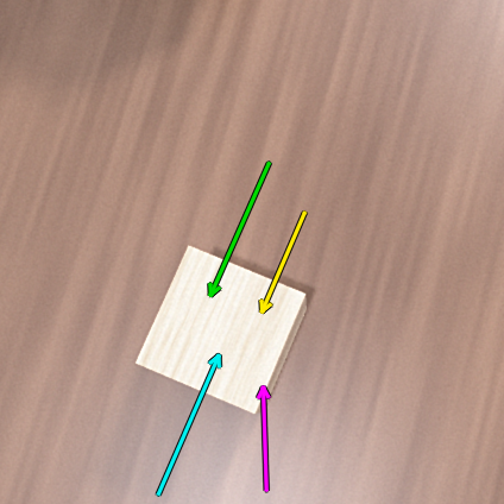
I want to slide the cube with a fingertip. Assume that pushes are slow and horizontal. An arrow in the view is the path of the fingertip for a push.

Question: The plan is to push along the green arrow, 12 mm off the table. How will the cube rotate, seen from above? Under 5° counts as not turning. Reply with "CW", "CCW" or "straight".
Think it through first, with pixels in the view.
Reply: The push goes from (268, 163) to (210, 294).
In the view, it goes mostly down.
The center of mass is at (228, 333).
The push's line passes left of the center of mass.
Pushing down, left of the center of mass, turns it counterclockwise.
Answer: CCW
